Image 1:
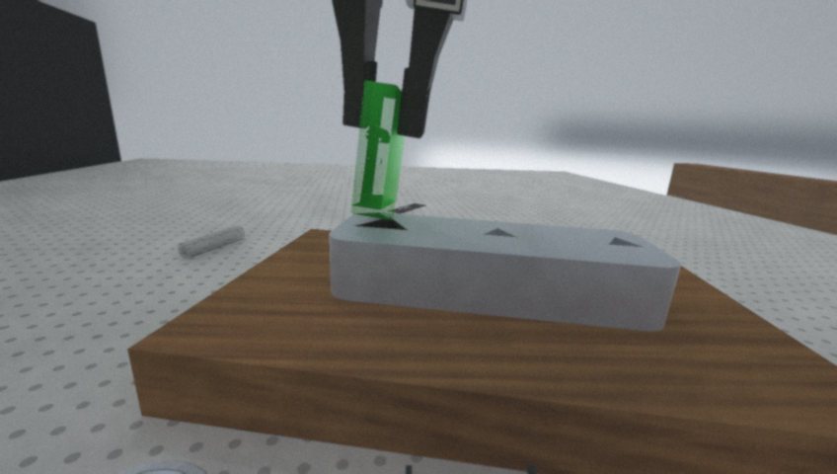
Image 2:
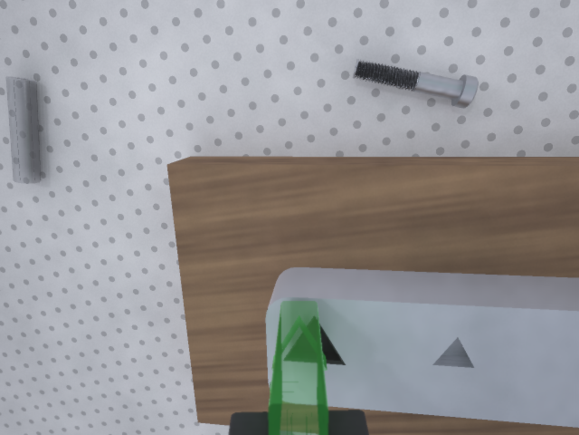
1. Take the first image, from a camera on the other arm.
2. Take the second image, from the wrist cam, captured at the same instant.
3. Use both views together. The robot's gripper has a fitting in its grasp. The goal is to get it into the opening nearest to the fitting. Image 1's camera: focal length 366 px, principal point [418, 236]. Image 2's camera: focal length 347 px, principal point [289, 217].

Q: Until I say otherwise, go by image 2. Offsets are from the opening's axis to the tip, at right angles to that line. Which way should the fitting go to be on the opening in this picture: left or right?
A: right

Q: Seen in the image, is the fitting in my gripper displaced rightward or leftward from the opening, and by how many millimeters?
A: Leftward, 6 mm

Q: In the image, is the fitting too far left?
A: Yes

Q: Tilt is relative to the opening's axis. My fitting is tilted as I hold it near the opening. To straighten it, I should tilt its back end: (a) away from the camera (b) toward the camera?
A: a

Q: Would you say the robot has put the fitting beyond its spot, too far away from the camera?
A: No

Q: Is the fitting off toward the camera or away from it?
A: toward

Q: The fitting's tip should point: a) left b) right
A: b

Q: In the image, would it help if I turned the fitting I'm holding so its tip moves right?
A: Yes

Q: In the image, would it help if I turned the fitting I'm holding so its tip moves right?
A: Yes
